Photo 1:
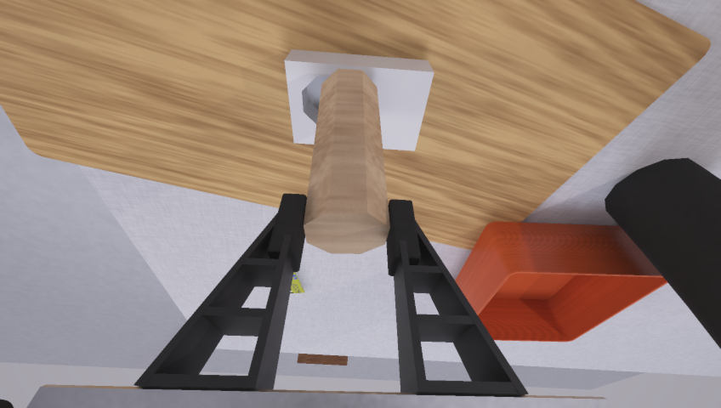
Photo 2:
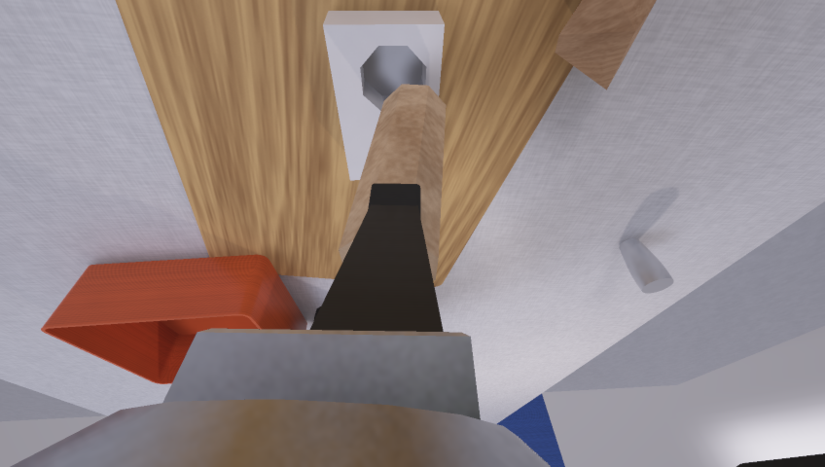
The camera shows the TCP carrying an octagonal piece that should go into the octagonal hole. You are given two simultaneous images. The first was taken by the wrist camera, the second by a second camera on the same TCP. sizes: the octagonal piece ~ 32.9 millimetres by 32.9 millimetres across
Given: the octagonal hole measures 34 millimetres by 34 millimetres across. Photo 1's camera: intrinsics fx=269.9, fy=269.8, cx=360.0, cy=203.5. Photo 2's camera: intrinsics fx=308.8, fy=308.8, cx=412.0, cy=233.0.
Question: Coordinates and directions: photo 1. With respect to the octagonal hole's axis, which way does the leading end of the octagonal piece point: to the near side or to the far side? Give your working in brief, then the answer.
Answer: Leading end at (349, 95)
50 mm back along its center line: (348, 151)
If it were straight, that would be at (345, 138)
The difference has a component of 13.8 px to the far side
At about 1.76 px/mm, that's 13.8 / 1.76 = 7.8 mm
Its back end leans asin(7.8 / 50) = 9° that way, so its leading end points to the near side
Answer: near side

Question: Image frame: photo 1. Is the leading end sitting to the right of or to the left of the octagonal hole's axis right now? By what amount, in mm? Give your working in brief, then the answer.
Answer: Leading end at (349, 95), octagonal hole at (328, 103)
Gap along the axis ≈ 10.0 mm
Pushed straight in, it lands at (349, 89)
Its miss has a component of 19.0 px right
Scale that way ≈ 1.55 px/mm
Offset = 19.0 / 1.55 = 12.3 mm
Answer: right, 12.3 mm

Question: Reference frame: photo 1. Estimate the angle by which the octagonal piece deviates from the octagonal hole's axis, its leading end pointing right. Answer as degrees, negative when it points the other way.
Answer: -3

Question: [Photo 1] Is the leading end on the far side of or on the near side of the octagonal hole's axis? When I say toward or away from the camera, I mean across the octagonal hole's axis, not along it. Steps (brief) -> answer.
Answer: Photo 1: leading end at (349, 95), octagonal hole at (328, 103)
Photo 2: leading end at (414, 115), octagonal hole at (393, 81)
Let g be the gap along the axis, d the offset away from photo 1's camera, and s the offset to the right in photo 1
s ≈ 12.3 mm
In photo 1 it looks -7.8 mm out along the axis: 0.42 g + 0.91 d - 0.07 s = -7.8
In photo 2 it looks 17.0 mm out along the axis: 0.38 g - 0.16 d + 0.91 s = 17.0
Solving: g = 10.1 mm, d = -12.3 mm
Answer: near side
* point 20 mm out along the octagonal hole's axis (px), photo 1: (325, 117)
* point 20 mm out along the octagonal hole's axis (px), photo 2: (395, 98)
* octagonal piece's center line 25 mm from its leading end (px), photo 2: (410, 141)
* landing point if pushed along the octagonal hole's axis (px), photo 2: (413, 106)

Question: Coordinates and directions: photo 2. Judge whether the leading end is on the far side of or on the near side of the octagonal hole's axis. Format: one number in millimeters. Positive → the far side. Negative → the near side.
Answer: 14.9

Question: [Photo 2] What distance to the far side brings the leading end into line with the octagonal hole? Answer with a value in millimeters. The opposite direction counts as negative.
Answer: -14.9
